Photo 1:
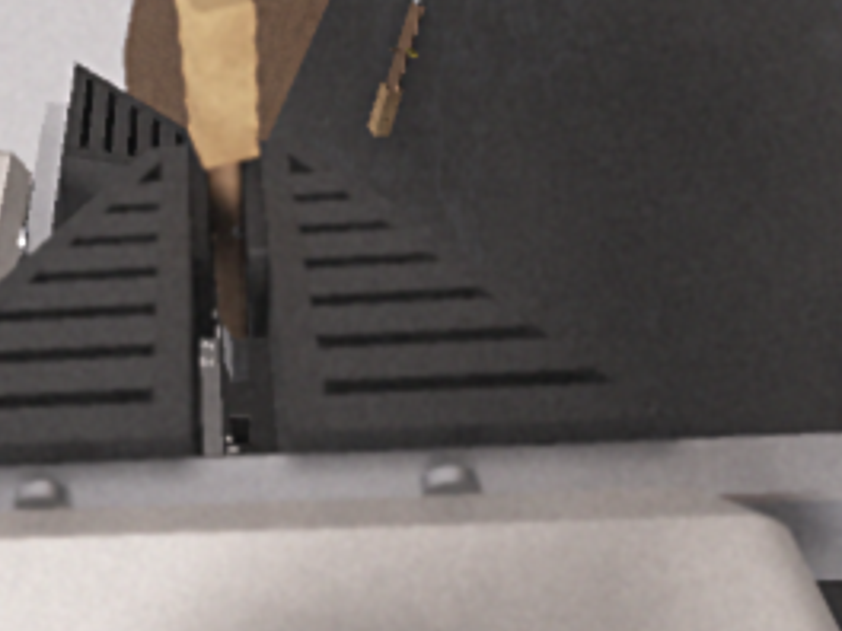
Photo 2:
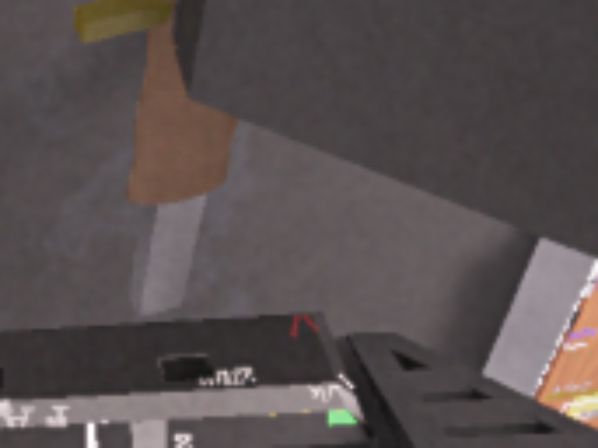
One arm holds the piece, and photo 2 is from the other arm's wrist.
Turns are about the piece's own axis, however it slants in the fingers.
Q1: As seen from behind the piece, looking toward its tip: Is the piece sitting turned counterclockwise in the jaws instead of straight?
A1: yes
